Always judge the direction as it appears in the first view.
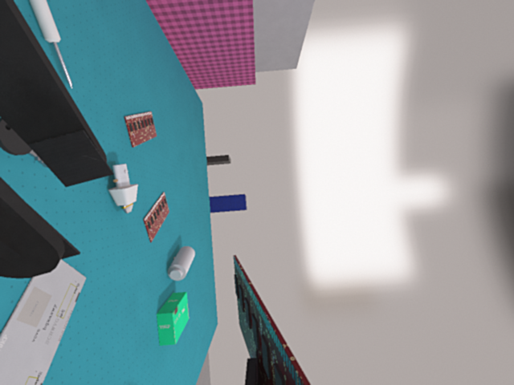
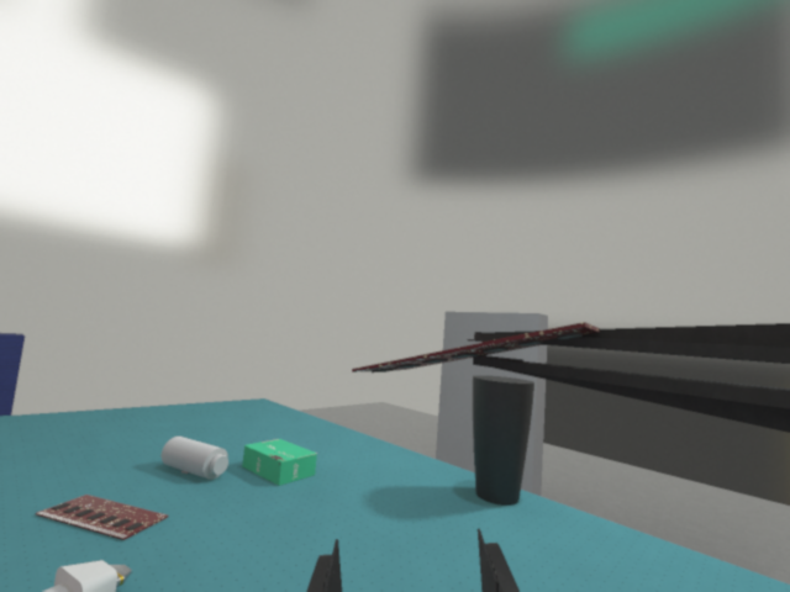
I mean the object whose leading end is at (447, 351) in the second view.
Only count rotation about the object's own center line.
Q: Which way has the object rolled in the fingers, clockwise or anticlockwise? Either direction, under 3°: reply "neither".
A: anticlockwise
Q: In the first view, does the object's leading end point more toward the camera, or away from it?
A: toward
